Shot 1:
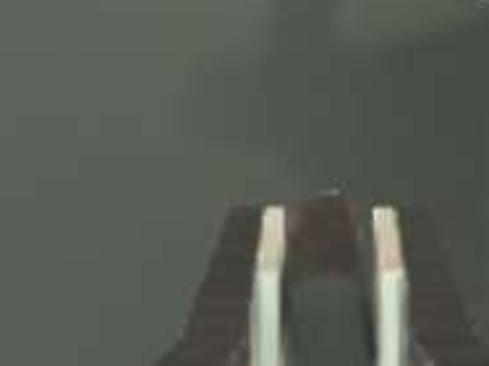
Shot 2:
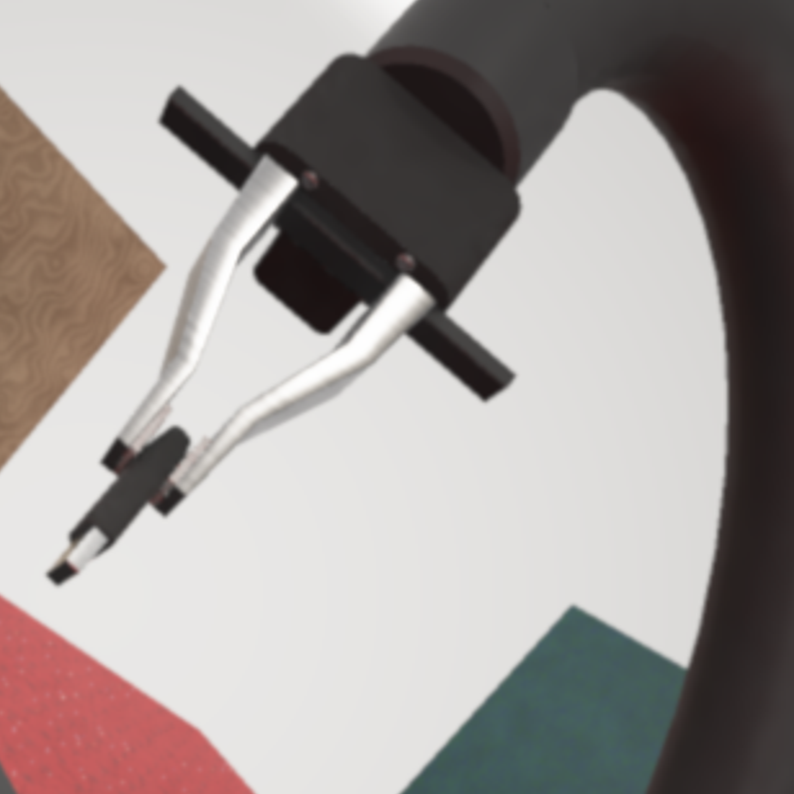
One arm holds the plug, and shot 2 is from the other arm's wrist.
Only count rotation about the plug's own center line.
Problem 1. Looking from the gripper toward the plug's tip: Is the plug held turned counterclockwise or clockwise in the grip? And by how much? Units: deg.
9 degrees counterclockwise

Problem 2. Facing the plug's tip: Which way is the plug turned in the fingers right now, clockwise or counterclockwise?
Clockwise

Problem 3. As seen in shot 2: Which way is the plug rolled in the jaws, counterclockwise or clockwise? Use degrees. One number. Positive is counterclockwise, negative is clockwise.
-9

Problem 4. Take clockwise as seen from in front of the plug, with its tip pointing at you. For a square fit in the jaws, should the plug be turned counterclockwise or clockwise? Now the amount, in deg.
9 degrees counterclockwise
